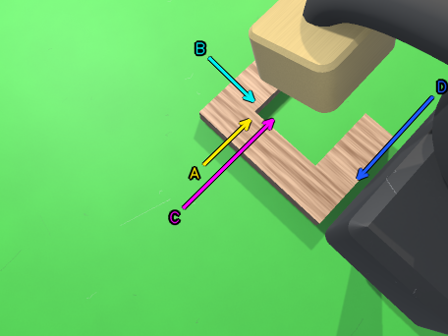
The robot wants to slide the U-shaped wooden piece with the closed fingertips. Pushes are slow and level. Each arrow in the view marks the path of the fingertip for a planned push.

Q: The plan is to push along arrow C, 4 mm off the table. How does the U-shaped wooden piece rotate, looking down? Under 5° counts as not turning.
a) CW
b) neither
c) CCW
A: a
